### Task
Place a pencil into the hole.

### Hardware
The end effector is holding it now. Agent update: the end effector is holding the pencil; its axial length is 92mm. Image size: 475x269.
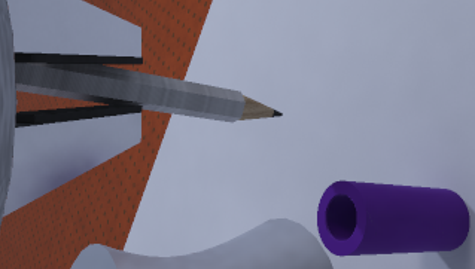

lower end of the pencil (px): (281, 114)
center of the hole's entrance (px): (340, 217)
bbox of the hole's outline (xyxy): [325, 195, 355, 240]
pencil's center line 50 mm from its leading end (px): (101, 84)
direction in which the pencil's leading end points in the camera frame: [0.76, 0.20, 0.62]
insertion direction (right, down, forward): [0.74, 0.20, 0.65]
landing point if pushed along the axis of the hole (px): (299, 117)
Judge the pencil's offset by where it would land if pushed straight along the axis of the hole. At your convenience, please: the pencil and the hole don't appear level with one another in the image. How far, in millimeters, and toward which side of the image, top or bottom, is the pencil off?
Toward the top, 26 mm
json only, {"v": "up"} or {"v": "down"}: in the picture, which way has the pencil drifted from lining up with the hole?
{"v": "up"}
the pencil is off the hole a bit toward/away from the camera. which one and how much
away, 22 mm
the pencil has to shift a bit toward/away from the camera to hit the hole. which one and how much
toward, 22 mm
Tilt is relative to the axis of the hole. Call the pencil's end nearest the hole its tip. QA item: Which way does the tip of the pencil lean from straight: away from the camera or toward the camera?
The tip leans 2° toward the camera.
